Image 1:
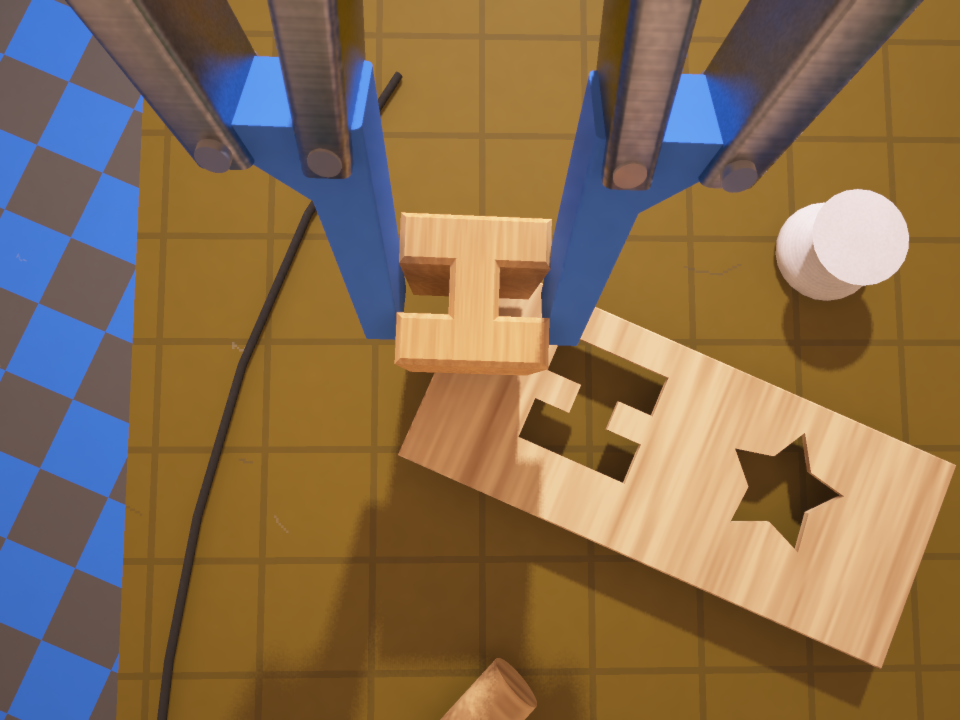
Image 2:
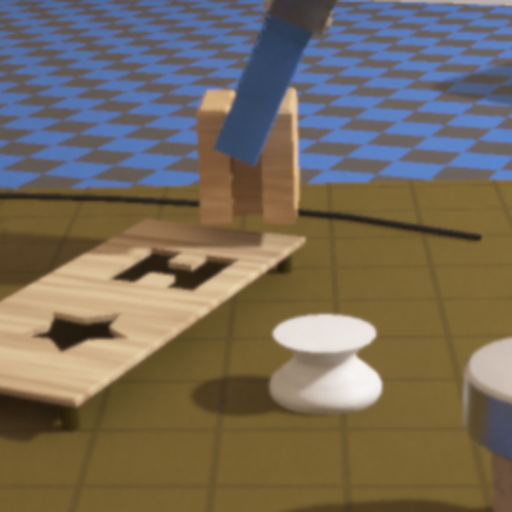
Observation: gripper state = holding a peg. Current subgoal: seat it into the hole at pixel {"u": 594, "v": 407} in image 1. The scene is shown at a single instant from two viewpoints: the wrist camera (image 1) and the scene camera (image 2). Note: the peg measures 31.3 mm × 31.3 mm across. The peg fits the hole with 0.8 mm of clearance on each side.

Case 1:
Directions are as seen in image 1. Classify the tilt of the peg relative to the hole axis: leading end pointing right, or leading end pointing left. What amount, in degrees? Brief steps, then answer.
Leading end at (470, 316)
30 mm back along its center line: (473, 297)
If it were straight, that would be at (471, 296)
The difference has a component of 2.2 px right
At about 4.55 px/mm, that's 2.2 / 4.55 = 0.5 mm
Its back end leans asin(0.5 / 30) = 1° that way, so its leading end points left
So: 1° left

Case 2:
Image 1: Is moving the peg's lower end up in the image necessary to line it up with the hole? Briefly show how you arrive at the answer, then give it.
Leading end at (470, 316), hole at (594, 407)
Gap along the axis ≈ 7.9 mm
Pushed straight in, it lands at (470, 320)
Its miss has a component of 86.4 px up in the image
Scale that way ≈ 3.48 px/mm
Offset = 86.4 / 3.48 = 24.8 mm
So: no

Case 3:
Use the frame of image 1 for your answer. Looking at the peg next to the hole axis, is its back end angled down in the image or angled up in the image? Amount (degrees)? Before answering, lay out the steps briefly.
Leading end at (470, 316)
30 mm back along its center line: (473, 297)
If it were straight, that would be at (471, 296)
The difference has a component of 1.0 px down in the image
At about 4.5 px/mm, that's 1.0 / 4.5 = 0.2 mm
Its back end leans asin(0.2 / 30) = 0° that way
So: 0°

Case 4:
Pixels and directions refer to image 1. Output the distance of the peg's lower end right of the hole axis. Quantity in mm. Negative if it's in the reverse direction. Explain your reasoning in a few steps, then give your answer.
Leading end at (470, 316), hole at (594, 407)
Gap along the axis ≈ 7.9 mm
Pushed straight in, it lands at (470, 320)
Its miss has a component of 123.0 px left
Scale that way ≈ 3.48 px/mm
Offset = 123.0 / 3.48 = 35.3 mm
So: -35.3

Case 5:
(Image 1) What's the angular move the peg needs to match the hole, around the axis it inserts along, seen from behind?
22 degrees clockwise

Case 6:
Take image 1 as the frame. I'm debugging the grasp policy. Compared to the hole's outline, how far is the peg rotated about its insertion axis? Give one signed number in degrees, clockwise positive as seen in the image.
-22°

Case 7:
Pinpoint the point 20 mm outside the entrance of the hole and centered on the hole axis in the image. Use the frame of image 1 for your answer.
(611, 408)

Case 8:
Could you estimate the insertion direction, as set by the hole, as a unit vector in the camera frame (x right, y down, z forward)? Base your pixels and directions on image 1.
[-0.02, 0.07, 1.00]

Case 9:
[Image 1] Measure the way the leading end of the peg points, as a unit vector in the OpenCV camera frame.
[-0.04, 0.06, 1.00]

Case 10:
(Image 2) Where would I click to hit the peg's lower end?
(251, 212)

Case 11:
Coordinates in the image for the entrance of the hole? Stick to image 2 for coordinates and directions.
(171, 268)

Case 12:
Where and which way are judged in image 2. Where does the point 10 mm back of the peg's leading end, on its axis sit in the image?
(250, 183)

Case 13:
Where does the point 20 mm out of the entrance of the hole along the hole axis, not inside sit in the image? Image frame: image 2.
(168, 209)

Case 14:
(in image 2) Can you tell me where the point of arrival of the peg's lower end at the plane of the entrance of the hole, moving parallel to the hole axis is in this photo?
(251, 234)

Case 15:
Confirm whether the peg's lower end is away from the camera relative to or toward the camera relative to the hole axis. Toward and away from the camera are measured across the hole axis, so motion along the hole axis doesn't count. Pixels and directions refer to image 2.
away

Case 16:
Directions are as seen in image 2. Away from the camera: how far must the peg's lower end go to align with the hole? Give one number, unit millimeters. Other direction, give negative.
-33.6

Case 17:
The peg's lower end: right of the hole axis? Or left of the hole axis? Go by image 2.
right

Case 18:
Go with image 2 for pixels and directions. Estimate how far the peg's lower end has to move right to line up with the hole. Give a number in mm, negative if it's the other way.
-27.0
